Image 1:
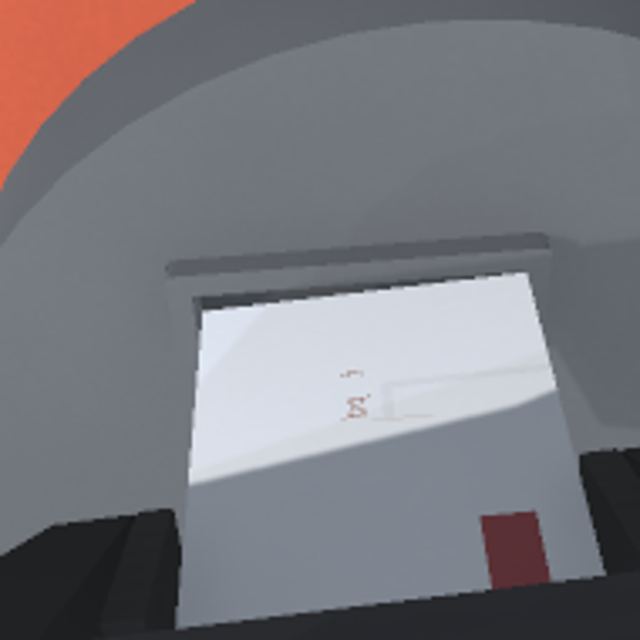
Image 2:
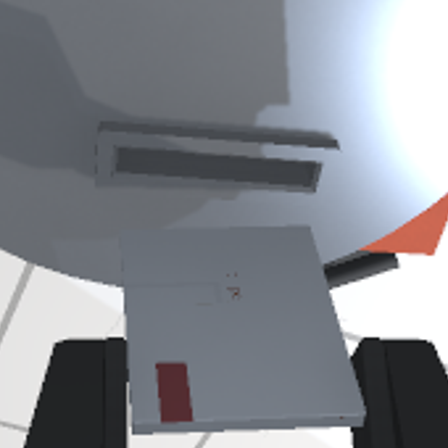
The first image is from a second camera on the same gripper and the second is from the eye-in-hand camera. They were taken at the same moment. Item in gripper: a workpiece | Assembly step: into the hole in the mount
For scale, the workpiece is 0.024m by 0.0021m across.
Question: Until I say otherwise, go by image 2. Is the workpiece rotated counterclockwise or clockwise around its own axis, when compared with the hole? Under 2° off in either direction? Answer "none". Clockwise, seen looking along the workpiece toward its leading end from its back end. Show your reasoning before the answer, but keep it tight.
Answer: Across its leading end, its midline runs from (120,235) to (308,231)
Matched to the hole, that would run from (120,229) to (307,237)
So it's rolled about 5° counterclockwise
Answer: counterclockwise
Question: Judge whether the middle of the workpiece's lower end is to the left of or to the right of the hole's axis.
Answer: left
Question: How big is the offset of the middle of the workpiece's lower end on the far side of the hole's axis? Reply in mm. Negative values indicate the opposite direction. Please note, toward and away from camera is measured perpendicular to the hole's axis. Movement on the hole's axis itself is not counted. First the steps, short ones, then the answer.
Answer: Image 2: leading end at (214,233), hole at (216,170)
Image 1: leading end at (363,302), hole at (358,307)
Let g be the gap along the axis, d the offset away from image 2's camera, and s the offset to the right in image 2
s ≈ -1.2 mm
In image 2 it looks 7.8 mm out along the axis: 0.55 g + 0.84 d + 0.01 s = 7.8
In image 1 it looks -0.4 mm out along the axis: 0.6 g - 0.79 d + 0.12 s = -0.4
Solving: g = 6.3 mm, d = 5.1 mm
Answer: 5.1
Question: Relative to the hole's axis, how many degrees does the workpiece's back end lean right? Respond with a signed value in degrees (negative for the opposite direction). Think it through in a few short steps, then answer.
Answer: Leading end at (214,233)
30 mm back along its center line: (246,410)
If it were straight, that would be at (235,408)
The difference has a component of 11.4 px right
At about 9.71 px/mm, that's 11.4 / 9.71 = 1.2 mm
Its back end leans asin(1.2 / 30) = 2° that way, so its leading end points left
Answer: 2
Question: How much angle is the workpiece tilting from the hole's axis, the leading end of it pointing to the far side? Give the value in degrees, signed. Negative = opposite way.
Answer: -1
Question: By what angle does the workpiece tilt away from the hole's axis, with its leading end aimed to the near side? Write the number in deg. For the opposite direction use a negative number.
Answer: 1
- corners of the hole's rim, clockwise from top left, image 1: (200,301), (517,277), (514,313), (205,337)
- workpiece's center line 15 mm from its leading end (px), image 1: (374,438)
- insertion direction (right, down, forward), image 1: [-0.03, -0.68, 0.73]
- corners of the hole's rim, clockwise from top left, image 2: (117,150), (317,165), (311,189), (115,174)
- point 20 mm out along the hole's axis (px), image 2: (229,269)
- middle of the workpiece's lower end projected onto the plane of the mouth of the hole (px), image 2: (211,204)
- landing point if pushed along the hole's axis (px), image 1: (356,254)
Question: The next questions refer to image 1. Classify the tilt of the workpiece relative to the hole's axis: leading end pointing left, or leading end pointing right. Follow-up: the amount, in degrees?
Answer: 2° right
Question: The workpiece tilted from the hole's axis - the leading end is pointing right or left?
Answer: right
